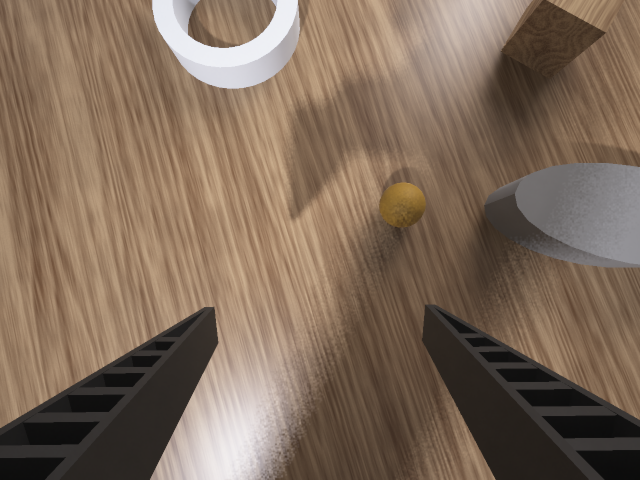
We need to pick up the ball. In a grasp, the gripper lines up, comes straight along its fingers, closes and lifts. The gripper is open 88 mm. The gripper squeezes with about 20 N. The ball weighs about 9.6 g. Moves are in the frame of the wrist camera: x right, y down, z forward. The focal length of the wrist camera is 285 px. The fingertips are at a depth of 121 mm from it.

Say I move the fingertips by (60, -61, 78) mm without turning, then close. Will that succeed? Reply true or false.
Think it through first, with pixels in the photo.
Open fingertips: (343, 204) and (469, 202)
Their height above the table: 17 mm
Way in: clear.
The fingers overlap it by 15 mm from their tips.
Width at the pads: 30 mm
Once gripped, the pads press on it about 10° from head-on.
Weight: about 9.6 g
Center of mass: (401, 205)
The pads can hold that.
Answer: true
